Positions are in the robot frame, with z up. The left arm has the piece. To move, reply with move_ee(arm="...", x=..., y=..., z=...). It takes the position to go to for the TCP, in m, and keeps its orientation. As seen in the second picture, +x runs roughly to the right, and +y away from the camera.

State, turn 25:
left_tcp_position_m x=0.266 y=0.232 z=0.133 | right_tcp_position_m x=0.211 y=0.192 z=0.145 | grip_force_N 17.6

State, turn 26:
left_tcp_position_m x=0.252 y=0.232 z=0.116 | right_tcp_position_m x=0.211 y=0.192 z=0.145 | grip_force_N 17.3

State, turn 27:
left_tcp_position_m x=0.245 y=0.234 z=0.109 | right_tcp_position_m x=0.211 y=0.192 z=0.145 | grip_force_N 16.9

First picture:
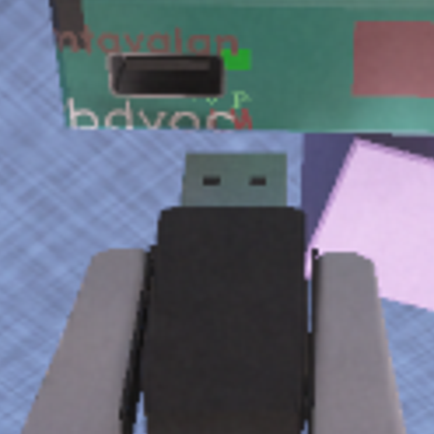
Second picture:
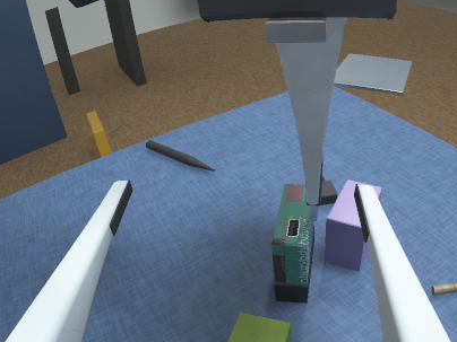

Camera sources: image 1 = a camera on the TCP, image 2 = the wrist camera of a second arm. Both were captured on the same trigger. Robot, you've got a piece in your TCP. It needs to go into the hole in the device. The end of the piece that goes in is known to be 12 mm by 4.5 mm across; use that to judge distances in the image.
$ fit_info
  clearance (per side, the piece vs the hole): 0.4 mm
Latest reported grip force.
16.9 N
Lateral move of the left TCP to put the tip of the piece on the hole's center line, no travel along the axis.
move_ee(arm="left", x=0.233, y=0.229, z=0.109)
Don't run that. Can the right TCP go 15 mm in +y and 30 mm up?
move_ee(arm="right", x=0.211, y=0.207, z=0.175)
